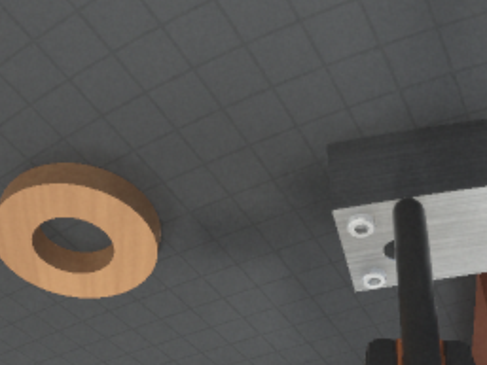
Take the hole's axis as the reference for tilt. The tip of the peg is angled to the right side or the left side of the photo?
It is angled to the right side.

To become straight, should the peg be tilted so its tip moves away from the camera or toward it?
It should be tilted so its tip moves away from the camera.

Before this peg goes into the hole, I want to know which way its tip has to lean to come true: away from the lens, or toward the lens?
Away from the lens

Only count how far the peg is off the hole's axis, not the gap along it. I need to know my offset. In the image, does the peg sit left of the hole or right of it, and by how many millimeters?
Right of it, 3.8 mm

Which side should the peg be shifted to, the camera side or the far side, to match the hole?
The far side, 17.2 mm.

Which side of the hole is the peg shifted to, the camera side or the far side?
The camera side, 17.2 mm.

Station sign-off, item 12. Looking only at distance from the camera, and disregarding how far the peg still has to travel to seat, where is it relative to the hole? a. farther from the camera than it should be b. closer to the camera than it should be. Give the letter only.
b
